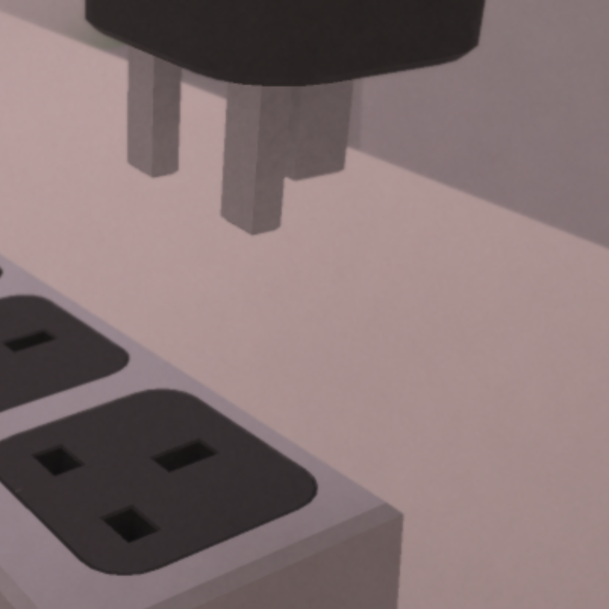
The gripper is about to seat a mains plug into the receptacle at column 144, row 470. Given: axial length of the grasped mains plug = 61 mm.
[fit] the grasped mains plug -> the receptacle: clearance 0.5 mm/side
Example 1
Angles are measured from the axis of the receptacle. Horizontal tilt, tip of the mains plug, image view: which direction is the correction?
Right
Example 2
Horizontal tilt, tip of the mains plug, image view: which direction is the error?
Left
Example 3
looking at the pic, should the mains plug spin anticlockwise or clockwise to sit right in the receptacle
anticlockwise
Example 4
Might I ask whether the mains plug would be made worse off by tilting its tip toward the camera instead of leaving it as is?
No
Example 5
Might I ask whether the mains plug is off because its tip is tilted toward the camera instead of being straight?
No
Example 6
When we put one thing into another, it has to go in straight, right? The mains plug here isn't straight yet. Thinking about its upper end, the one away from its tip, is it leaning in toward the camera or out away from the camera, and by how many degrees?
In toward the camera, 2 degrees.
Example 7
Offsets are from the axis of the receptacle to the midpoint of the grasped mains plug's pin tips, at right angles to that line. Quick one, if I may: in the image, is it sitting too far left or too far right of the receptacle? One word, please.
right
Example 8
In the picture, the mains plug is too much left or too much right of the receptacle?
Too much right
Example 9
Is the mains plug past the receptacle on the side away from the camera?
No
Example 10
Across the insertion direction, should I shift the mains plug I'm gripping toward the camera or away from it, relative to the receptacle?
I should shift it away from the camera.
